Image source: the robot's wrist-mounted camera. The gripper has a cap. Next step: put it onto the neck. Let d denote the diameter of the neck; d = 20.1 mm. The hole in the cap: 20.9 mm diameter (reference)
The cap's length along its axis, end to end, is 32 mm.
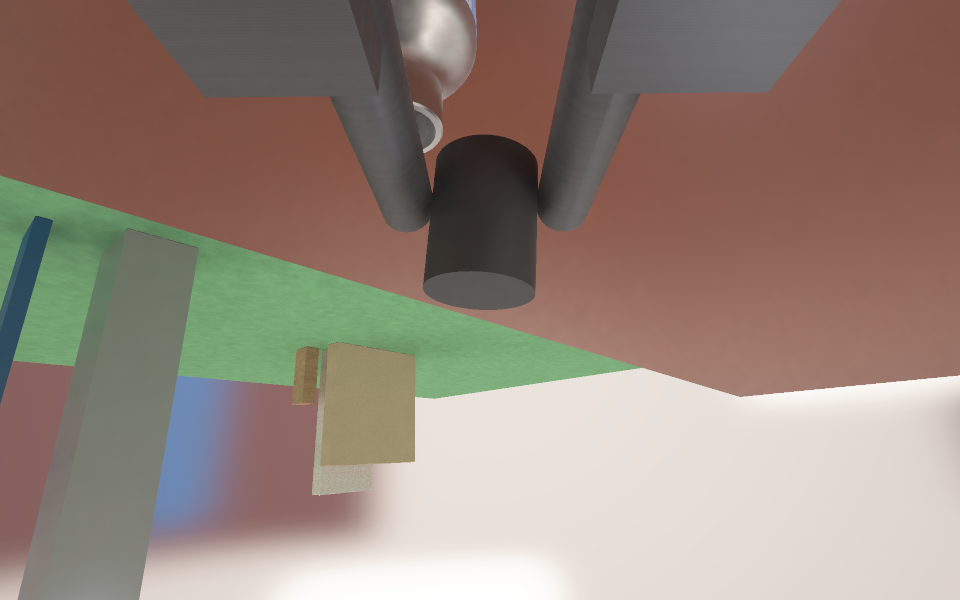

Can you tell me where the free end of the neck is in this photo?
(401, 131)
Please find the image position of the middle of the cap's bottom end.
(486, 167)
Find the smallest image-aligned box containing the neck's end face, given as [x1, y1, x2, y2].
[359, 102, 441, 156]
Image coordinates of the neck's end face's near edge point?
(396, 102)
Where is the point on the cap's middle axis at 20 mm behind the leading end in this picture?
(482, 243)
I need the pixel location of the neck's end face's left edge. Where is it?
(360, 131)
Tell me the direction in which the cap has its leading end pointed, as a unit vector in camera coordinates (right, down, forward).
[0.06, -0.95, 0.32]
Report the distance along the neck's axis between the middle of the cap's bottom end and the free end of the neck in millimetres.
9 mm
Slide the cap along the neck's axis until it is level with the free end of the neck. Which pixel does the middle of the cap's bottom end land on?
(485, 136)
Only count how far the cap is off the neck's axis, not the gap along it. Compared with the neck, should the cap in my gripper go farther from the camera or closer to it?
It should go closer to the camera.
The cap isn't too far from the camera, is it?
Yes, it is.
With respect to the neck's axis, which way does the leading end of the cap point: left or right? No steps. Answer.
right
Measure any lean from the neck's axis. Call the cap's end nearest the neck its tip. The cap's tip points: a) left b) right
b
